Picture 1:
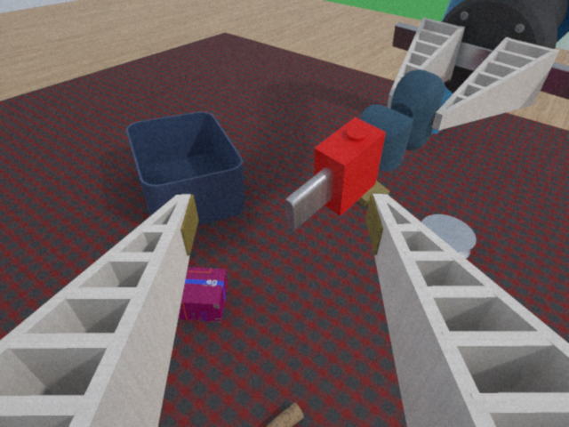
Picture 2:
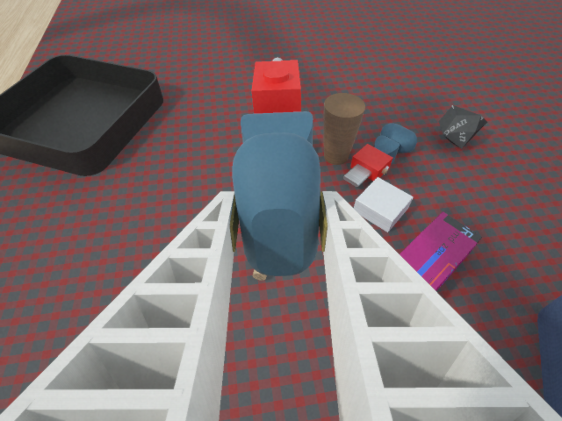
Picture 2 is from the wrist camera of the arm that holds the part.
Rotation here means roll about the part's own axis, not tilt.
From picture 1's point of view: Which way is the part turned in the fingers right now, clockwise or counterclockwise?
clockwise
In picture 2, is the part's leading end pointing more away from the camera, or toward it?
away
